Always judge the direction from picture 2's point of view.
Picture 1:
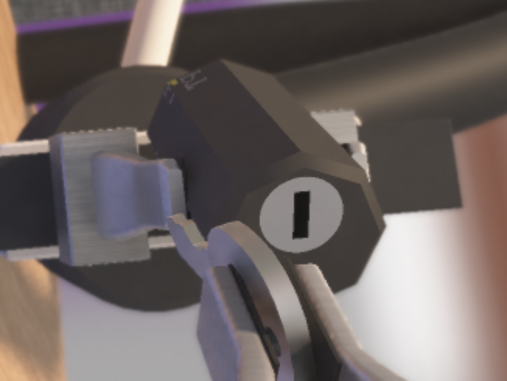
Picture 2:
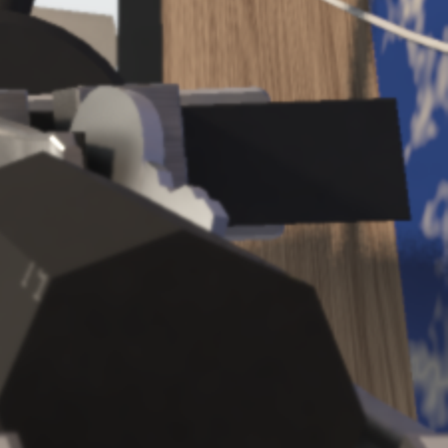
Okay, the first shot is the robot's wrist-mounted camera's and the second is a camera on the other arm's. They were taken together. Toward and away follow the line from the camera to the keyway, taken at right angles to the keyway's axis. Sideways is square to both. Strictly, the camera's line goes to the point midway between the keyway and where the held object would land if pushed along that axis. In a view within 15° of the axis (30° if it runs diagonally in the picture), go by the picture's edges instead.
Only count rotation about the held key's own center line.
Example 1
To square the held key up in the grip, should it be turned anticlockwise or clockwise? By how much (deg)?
14° anticlockwise

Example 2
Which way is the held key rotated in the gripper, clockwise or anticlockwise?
clockwise
